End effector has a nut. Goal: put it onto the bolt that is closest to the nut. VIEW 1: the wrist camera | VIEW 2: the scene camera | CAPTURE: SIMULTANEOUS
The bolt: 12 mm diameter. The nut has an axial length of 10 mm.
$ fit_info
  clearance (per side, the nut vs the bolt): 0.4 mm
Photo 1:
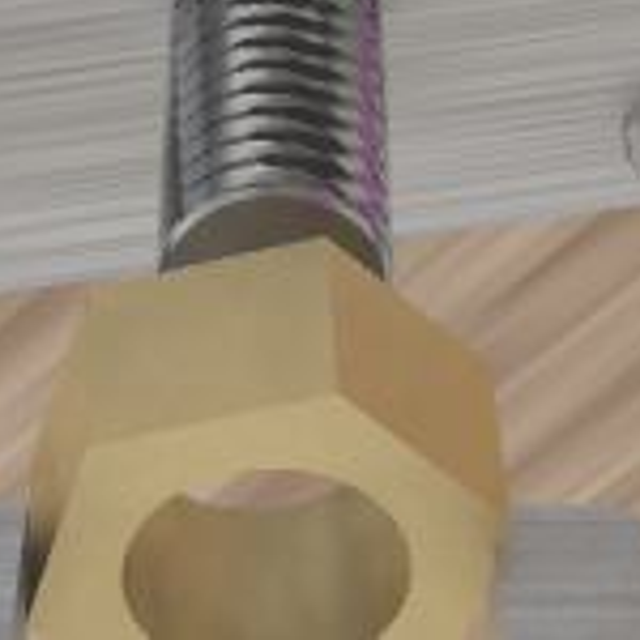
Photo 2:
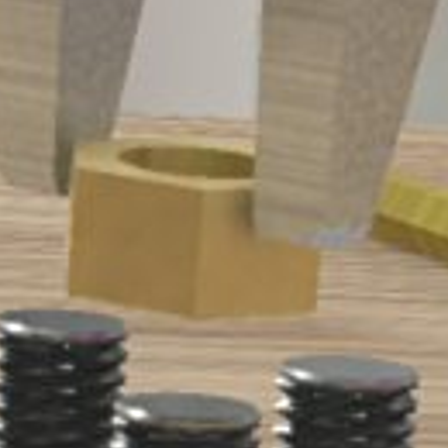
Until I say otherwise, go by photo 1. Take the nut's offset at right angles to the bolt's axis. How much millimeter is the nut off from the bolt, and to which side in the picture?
0.8 mm to the left

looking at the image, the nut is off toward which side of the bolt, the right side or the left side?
the left side

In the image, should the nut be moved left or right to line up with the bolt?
Right

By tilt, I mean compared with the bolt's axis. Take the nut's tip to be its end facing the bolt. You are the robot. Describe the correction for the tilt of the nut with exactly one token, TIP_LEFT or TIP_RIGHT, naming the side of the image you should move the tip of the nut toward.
TIP_RIGHT

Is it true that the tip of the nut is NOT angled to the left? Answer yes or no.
no

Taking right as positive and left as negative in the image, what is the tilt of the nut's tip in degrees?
-3°
